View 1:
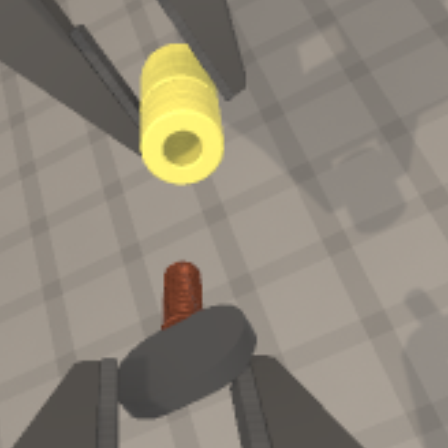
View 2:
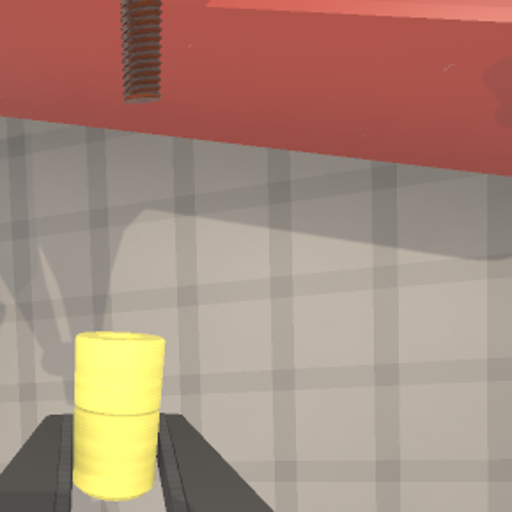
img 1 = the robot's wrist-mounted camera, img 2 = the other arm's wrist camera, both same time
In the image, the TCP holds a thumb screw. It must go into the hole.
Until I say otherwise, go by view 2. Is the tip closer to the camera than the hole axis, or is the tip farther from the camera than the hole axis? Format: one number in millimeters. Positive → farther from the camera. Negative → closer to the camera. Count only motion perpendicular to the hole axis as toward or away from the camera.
-0.4

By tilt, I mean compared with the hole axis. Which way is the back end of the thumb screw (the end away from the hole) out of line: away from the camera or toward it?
Toward it

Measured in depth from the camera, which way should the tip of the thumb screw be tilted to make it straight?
Toward the camera

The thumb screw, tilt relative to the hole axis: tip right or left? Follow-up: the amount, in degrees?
right, 5 degrees

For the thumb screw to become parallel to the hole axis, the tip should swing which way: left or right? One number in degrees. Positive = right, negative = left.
-5
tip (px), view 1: (182, 277)
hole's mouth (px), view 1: (182, 150)
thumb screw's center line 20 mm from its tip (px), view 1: (182, 369)
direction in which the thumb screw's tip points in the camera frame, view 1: [0.00, -0.61, 0.80]
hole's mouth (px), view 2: (120, 336)
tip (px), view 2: (142, 100)
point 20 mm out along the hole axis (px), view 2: (128, 184)
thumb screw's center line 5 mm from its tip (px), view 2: (141, 50)
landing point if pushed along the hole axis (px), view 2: (128, 336)
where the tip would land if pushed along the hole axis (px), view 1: (175, 152)
